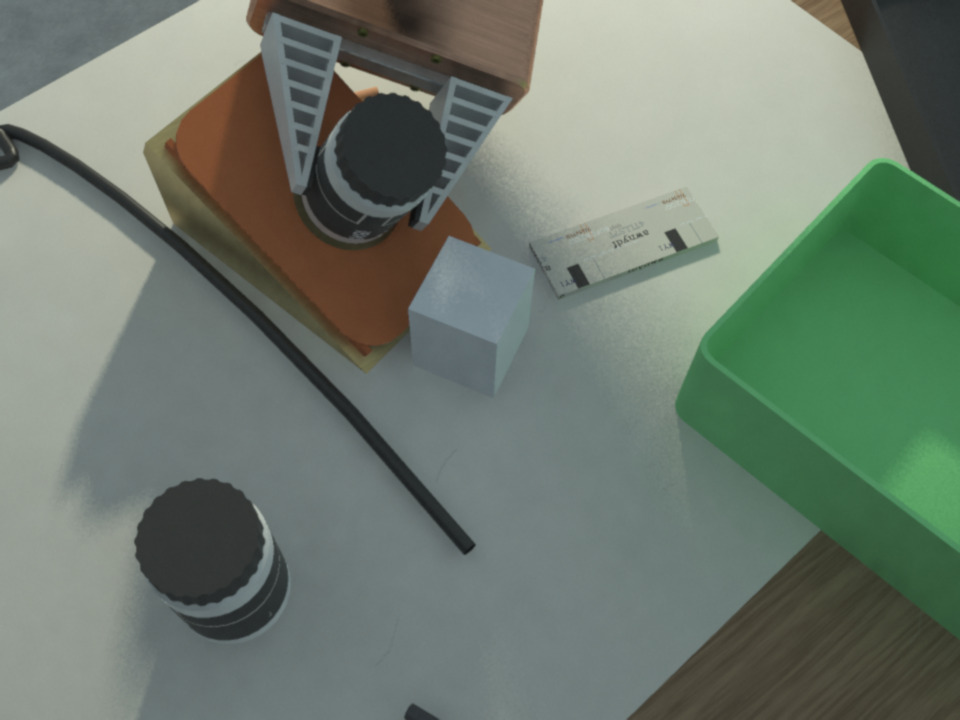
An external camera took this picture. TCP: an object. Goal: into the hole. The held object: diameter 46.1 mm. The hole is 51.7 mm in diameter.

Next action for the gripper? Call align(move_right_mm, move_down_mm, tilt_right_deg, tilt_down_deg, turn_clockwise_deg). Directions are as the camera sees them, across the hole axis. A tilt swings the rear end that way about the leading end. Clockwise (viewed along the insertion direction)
align(-0.3, -0.3, 0, 0, 0)
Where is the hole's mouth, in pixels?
[349, 194]
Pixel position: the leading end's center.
[350, 195]
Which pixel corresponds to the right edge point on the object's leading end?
[394, 200]
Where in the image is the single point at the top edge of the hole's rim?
[350, 141]
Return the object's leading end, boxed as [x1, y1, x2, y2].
[305, 151, 393, 240]
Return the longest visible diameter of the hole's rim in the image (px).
115 px
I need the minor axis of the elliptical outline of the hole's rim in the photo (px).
103 px
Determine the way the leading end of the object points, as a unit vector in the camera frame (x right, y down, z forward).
[-0.38, 0.14, 0.92]
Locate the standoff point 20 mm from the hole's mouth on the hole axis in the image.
[361, 181]
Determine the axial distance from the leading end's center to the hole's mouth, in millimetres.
0 mm
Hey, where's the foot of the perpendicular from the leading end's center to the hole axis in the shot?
[349, 194]
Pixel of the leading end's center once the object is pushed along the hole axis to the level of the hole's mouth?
[350, 195]
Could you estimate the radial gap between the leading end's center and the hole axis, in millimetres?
0 mm
